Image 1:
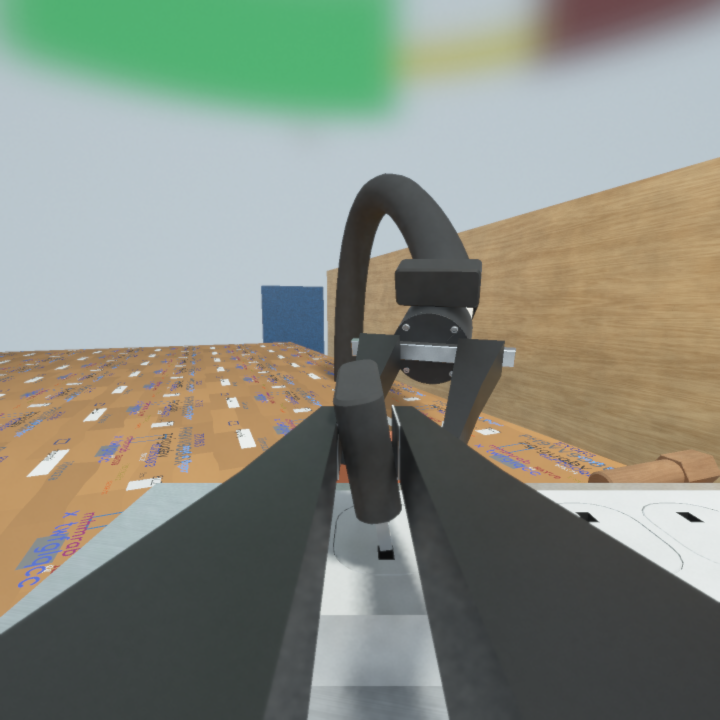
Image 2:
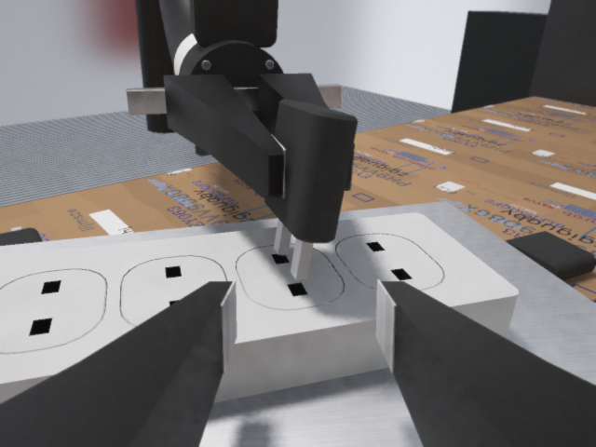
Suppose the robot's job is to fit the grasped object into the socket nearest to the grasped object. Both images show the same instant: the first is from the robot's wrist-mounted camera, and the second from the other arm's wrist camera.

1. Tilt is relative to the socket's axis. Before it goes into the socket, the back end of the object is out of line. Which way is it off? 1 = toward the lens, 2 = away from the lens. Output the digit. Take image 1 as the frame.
1
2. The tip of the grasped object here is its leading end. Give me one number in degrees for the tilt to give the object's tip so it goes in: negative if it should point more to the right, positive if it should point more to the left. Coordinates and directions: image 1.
+9.4°
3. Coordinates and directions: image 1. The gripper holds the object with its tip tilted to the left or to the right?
The tip is tilted to the right.
